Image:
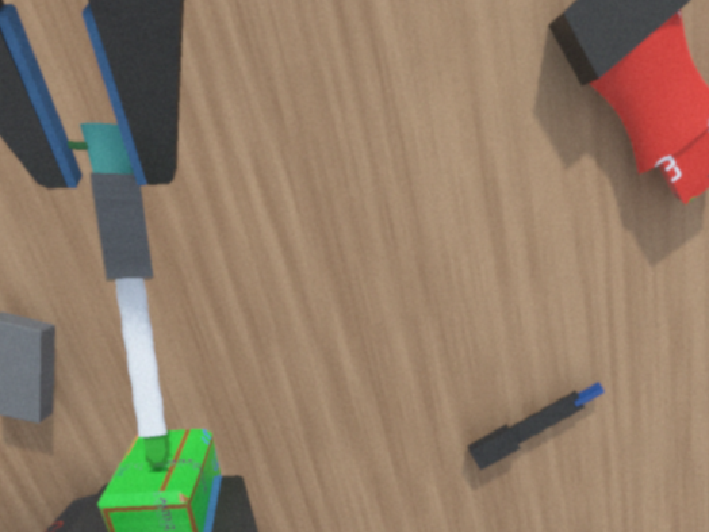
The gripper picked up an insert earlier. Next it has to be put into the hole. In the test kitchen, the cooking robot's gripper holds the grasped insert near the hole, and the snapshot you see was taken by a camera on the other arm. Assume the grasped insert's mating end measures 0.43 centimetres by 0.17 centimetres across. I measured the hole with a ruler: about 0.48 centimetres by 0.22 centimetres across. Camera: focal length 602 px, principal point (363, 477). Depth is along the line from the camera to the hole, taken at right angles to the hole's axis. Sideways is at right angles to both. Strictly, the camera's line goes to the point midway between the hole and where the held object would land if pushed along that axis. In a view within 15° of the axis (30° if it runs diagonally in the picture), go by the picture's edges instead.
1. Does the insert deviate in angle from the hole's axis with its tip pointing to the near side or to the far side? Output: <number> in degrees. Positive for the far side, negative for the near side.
-21

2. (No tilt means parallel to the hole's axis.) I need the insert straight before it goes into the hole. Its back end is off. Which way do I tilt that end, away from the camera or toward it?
Toward the camera.

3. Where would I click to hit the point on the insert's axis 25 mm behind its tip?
(139, 347)

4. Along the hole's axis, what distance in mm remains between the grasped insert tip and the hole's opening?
2.1 mm

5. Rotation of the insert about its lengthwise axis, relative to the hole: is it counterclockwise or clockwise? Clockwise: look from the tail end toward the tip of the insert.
Counterclockwise

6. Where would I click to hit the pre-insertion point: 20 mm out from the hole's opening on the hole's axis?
(136, 389)

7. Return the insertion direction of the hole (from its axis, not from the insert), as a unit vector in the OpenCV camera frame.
[0.04, 0.82, 0.57]

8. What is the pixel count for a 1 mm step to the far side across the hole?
2.3

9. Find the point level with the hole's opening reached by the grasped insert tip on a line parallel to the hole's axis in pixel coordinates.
(159, 469)

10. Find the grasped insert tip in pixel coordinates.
(157, 461)

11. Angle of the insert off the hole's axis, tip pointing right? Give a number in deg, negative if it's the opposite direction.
-7

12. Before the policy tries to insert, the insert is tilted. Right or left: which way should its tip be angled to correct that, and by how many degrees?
Right, 7 degrees

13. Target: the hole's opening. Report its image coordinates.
(159, 469)

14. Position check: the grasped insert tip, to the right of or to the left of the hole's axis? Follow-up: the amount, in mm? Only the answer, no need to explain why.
0.0 mm
